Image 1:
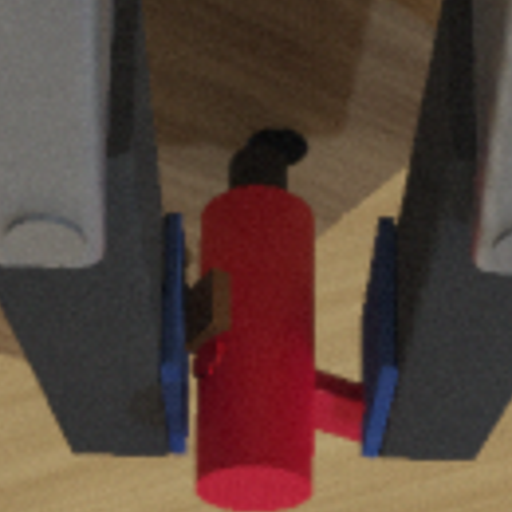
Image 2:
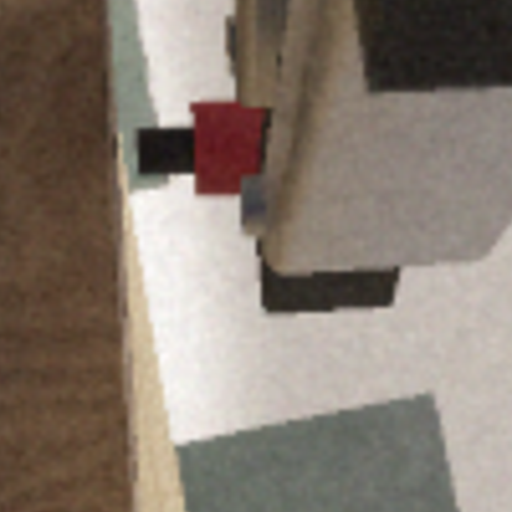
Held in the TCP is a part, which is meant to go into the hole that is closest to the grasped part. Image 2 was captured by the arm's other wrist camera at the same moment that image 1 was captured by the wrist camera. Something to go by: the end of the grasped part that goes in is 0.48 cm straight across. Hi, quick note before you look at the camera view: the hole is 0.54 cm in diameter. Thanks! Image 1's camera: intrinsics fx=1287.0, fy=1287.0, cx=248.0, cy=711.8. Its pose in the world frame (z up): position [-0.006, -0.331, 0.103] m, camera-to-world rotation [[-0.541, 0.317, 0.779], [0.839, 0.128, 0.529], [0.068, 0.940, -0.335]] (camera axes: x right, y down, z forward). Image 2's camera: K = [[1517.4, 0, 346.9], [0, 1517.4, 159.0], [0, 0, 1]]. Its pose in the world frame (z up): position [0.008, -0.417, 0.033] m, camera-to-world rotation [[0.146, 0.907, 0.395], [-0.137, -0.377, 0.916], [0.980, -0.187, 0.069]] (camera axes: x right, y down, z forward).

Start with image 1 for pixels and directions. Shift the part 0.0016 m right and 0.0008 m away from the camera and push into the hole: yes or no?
Yes. It's already straight, so go ahead.
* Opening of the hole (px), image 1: (276, 148)
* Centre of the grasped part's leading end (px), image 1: (258, 162)
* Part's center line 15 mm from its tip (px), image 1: (256, 325)
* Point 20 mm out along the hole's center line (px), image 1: (274, 363)
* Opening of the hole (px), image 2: (116, 145)
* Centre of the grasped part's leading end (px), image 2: (137, 152)
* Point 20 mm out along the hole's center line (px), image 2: (318, 135)
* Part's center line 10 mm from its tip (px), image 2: (239, 147)
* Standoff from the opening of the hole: 0.0020 m
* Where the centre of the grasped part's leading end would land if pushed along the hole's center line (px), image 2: (116, 153)
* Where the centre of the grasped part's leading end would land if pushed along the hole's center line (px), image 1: (258, 141)
